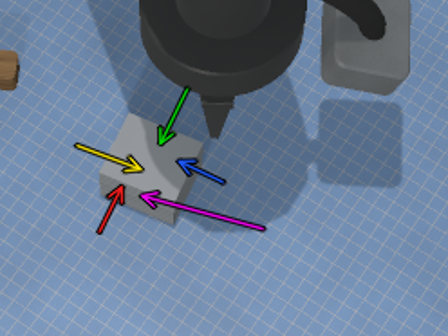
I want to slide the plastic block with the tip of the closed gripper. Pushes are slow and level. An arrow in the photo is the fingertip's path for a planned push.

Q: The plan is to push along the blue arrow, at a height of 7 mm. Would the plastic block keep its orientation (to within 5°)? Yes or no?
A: No
